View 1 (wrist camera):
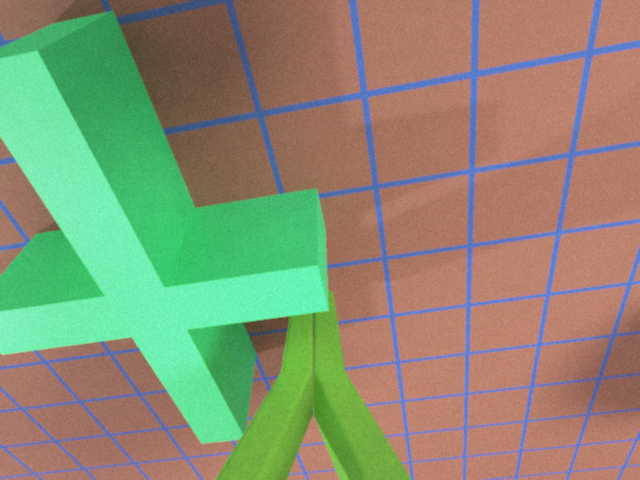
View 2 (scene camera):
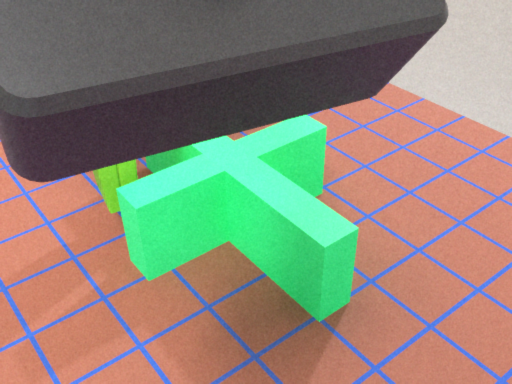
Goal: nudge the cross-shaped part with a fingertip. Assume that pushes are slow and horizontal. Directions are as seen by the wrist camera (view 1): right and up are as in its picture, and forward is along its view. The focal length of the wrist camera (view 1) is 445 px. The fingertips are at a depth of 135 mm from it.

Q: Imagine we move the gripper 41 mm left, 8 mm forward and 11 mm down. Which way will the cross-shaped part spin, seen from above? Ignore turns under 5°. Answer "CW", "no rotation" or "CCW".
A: CW
